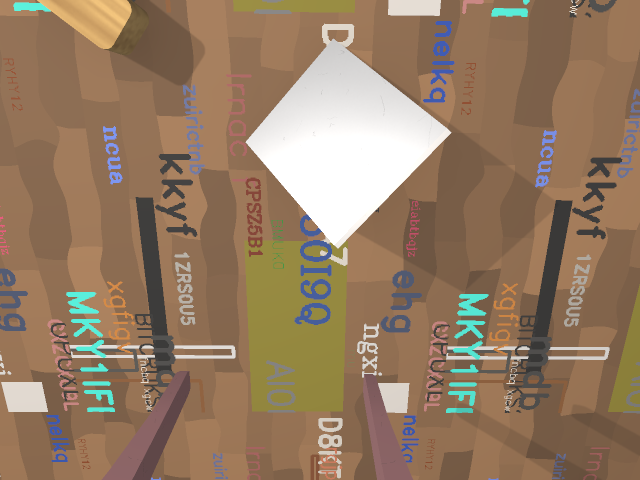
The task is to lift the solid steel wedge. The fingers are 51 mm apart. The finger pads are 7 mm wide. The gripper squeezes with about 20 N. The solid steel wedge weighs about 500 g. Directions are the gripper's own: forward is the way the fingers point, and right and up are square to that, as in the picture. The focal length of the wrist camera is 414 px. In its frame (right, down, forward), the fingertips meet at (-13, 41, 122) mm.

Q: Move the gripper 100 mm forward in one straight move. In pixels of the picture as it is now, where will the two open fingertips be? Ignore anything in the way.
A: (245, 262) and (342, 264)

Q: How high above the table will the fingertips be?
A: -24 mm

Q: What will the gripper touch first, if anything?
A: The table

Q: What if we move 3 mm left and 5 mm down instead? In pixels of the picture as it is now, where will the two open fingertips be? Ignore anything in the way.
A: (182, 392) and (354, 395)

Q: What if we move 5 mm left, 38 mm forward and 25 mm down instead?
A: (210, 374) and (338, 376)

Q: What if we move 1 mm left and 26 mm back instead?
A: (151, 446) and (369, 449)

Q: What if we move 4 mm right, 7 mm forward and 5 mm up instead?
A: (209, 351) and (374, 354)

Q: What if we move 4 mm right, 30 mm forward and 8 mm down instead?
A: (226, 348) and (364, 350)

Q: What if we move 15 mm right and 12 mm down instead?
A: (243, 413) and (411, 416)

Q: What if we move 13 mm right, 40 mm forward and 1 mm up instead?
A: (253, 312) and (384, 315)
